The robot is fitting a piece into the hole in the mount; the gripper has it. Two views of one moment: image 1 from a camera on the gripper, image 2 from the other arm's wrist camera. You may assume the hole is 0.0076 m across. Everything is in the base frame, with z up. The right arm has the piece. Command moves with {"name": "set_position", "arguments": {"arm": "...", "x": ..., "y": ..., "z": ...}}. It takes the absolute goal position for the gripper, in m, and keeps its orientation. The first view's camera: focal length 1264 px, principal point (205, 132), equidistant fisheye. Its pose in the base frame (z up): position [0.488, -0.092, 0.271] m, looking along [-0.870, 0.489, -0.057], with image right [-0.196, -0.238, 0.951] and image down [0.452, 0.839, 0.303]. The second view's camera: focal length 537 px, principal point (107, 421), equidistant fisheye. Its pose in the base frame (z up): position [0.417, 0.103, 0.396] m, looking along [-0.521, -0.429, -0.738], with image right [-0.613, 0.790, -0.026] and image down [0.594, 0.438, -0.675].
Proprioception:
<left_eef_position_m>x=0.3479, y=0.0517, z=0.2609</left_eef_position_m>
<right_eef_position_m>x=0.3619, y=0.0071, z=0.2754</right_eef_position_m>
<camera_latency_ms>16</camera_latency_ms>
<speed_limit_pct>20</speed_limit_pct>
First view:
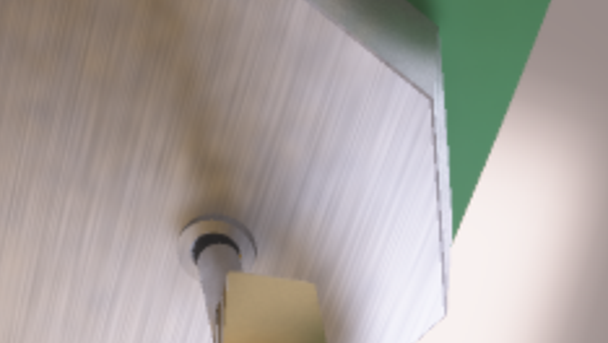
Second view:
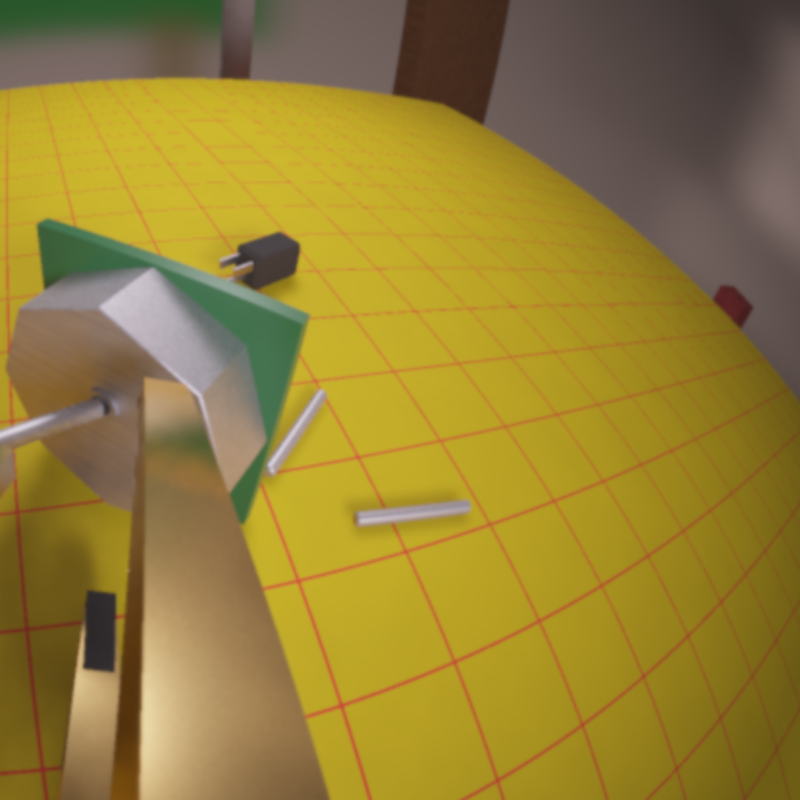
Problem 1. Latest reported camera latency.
16 ms
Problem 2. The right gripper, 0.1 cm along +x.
{"name": "set_position", "arguments": {"arm": "right", "x": 0.3629, "y": 0.0071, "z": 0.2754}}
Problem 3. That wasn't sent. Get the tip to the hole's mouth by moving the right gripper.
{"name": "set_position", "arguments": {"arm": "right", "x": 0.3609, "y": 0.0066, "z": 0.2746}}
